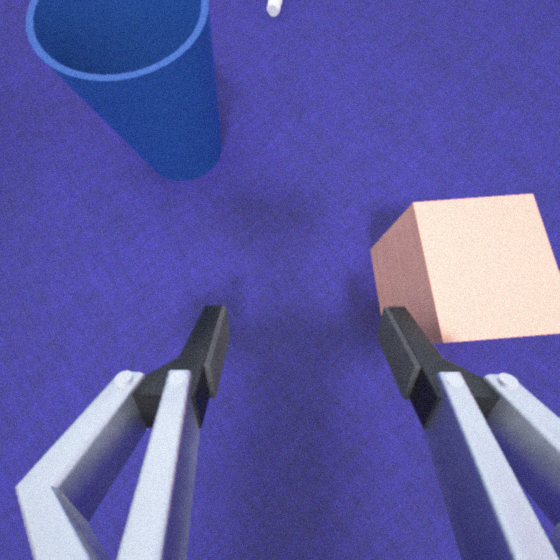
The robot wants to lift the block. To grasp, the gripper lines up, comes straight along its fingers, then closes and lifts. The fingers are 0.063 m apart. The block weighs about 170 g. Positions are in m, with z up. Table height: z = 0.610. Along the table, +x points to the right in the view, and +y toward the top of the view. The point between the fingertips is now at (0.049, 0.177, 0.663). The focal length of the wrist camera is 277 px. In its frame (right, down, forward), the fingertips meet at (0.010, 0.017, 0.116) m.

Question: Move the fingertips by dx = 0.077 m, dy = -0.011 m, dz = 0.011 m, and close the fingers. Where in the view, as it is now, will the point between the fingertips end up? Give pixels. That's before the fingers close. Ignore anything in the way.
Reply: (516, 347)

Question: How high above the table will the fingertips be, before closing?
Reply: 0.064 m

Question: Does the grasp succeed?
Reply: No

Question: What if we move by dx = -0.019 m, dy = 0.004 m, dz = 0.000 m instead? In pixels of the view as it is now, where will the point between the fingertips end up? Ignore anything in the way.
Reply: (259, 311)

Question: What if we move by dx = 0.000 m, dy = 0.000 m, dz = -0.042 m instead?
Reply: (297, 328)

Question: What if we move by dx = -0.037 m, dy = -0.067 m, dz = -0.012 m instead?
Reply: (213, 491)
